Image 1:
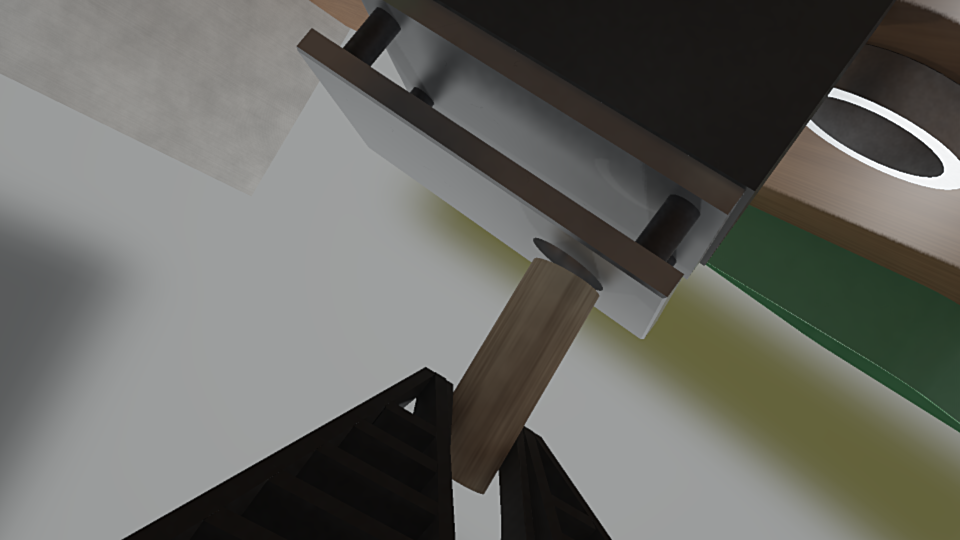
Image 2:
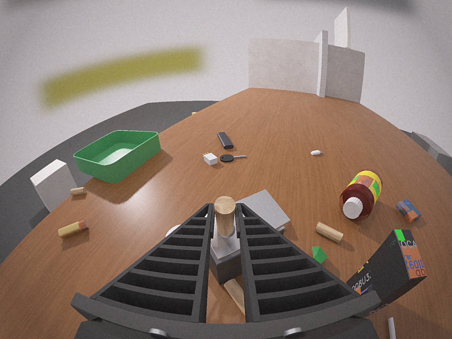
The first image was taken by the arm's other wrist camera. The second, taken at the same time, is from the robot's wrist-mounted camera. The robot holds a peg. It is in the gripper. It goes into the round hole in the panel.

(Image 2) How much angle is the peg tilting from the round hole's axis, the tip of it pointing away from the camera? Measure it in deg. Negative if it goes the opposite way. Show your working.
Tip at (225, 228)
30 mm back along its center line: (224, 208)
If it were straight, that would be at (229, 206)
The difference has a component of 3.2 px towards the camera
At about 1.46 px/mm, that's 3.2 / 1.46 = 2.2 mm
Its back end leans asin(2.2 / 30) = 4° that way, so its tip points away from the camera
Final answer: 4
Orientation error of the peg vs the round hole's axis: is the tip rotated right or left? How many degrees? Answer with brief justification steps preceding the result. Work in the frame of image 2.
Tip at (225, 228)
30 mm back along its center line: (224, 208)
If it were straight, that would be at (229, 206)
The difference has a component of 4.3 px left
At about 1.75 px/mm, that's 4.3 / 1.75 = 2.5 mm
Its back end leans asin(2.5 / 30) = 5° that way, so its tip points right
Final answer: 5 degrees right
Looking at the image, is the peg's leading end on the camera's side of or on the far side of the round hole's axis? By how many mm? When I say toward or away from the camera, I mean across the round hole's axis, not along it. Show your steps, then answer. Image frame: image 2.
Image 2: tip at (225, 228), round hole at (226, 229)
Image 1: tip at (566, 277), round hole at (567, 264)
Let g be the gap along the axis, d the offset away from image 2's camera, and s the offset to the right in image 2
s ≈ -1.0 mm
In image 2 it looks 0.4 mm out along the axis: 0.44 g + 0.9 d + 0.01 s = 0.4
In image 1 it looks 1.8 mm out along the axis: 0.98 g + 0.16 d - 0.09 s = 1.8
Solving: g = 1.8 mm, d = -0.4 mm
Final answer: 0.4 mm to the camera's side
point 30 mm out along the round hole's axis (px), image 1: (449, 420)
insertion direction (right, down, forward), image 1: [0.61, -0.79, 0.11]
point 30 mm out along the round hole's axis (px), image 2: (231, 207)
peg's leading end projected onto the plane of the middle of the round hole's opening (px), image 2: (224, 229)
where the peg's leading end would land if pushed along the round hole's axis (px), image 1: (573, 268)
